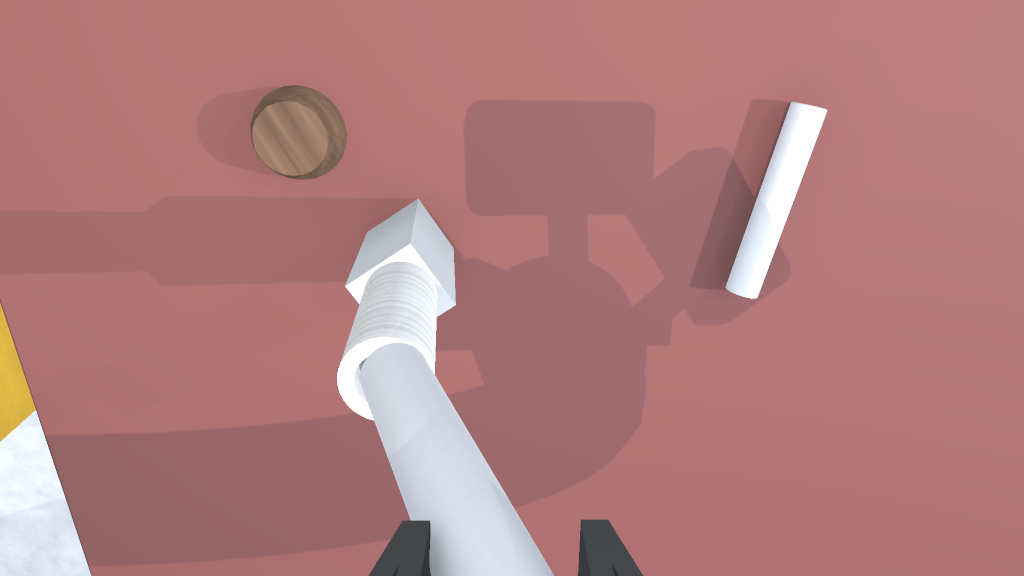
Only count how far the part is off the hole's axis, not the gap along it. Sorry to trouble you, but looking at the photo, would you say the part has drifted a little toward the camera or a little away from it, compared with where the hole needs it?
toward
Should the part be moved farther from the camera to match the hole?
Yes
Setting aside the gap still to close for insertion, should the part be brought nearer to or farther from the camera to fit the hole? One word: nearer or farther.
farther
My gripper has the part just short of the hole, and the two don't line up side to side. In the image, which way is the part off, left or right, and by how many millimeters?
Right, 1 mm
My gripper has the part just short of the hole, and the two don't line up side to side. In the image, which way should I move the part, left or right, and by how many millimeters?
Left, 1 mm
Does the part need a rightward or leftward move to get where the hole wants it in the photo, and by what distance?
Leftward, 1 mm
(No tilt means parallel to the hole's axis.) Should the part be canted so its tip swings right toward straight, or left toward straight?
Right
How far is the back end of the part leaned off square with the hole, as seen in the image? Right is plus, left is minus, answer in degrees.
16°
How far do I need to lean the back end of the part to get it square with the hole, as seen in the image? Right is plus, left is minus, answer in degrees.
-16°
